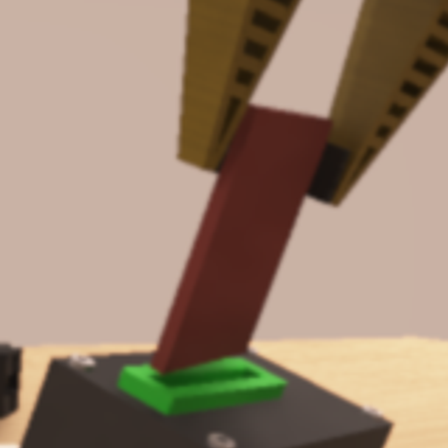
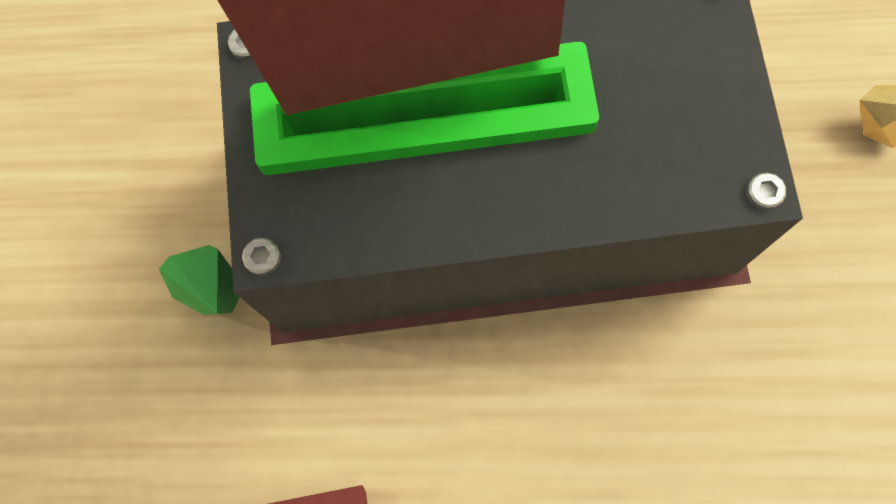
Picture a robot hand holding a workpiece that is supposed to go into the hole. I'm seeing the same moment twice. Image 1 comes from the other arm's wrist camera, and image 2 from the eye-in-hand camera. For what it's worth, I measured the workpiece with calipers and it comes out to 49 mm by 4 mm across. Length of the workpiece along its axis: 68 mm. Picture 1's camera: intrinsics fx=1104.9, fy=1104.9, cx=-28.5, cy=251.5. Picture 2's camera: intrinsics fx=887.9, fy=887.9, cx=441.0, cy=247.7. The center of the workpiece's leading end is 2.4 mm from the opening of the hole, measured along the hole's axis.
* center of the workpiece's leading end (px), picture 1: (200, 360)
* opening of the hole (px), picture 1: (210, 375)
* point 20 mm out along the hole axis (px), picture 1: (237, 305)
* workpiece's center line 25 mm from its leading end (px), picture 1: (233, 272)
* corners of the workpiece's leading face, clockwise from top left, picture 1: (149, 368), (234, 348), (246, 354), (162, 375)
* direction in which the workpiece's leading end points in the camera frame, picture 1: [-0.28, 0.93, 0.25]
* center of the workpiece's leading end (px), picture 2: (420, 76)
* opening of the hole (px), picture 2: (422, 103)
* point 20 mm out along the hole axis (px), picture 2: (415, 48)
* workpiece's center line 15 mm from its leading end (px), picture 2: (410, 34)
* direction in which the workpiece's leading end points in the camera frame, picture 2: [0.07, 0.26, 0.96]
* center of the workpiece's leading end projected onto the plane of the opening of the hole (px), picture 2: (420, 82)
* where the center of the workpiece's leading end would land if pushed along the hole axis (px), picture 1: (197, 368)
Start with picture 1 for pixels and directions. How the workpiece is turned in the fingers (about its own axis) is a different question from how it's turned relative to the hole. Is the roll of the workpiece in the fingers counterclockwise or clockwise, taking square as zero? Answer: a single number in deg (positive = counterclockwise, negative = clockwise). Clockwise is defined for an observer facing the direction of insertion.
+11
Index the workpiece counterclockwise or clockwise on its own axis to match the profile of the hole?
clockwise
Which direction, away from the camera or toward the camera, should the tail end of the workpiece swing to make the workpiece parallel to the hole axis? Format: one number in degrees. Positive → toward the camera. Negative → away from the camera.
-2
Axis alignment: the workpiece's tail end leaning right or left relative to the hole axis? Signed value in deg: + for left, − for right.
+1
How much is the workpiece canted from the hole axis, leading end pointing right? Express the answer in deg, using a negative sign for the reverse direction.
+1
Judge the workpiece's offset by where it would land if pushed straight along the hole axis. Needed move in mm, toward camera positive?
2 mm
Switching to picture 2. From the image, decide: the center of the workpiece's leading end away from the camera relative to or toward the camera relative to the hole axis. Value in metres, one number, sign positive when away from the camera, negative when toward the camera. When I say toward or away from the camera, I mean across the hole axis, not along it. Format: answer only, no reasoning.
+0.004
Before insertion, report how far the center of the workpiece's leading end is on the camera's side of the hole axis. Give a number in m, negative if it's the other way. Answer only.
-0.004
